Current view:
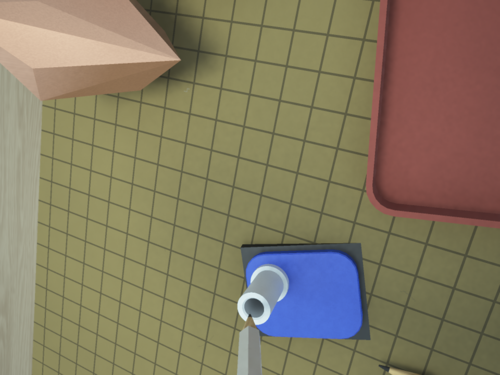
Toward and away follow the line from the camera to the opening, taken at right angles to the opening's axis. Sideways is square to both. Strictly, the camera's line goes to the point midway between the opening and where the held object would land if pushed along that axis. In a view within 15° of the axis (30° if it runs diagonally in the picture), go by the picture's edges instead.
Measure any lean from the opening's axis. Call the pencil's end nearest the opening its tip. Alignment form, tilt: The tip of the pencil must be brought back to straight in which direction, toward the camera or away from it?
The tip must be brought back 13° toward the camera.

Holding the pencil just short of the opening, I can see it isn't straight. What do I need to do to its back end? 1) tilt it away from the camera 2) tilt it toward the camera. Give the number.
1

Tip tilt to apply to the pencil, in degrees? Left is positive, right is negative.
-13°

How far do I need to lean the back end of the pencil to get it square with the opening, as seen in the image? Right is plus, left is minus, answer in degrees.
-13°

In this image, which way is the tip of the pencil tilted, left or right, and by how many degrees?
Left, 13 degrees
